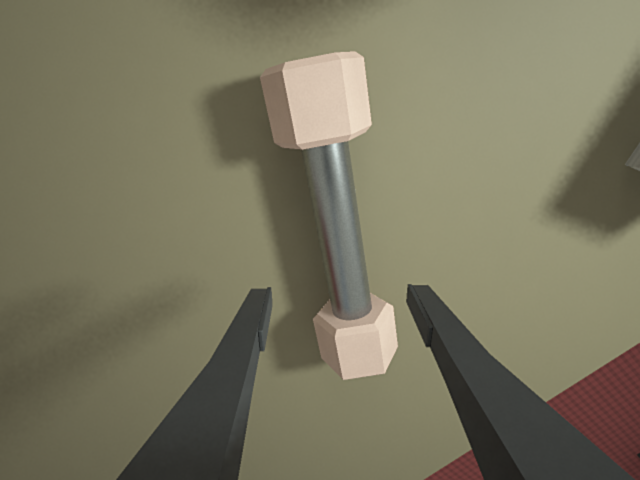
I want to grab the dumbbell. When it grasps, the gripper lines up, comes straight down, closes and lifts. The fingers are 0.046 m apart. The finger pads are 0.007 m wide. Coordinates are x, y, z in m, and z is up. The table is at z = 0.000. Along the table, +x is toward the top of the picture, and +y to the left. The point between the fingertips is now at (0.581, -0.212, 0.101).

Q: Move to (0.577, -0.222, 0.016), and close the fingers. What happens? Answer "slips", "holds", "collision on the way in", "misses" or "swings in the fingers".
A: holds

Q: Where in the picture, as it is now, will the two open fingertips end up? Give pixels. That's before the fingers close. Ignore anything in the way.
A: (305, 223) and (387, 221)

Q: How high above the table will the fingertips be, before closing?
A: 0.016 m
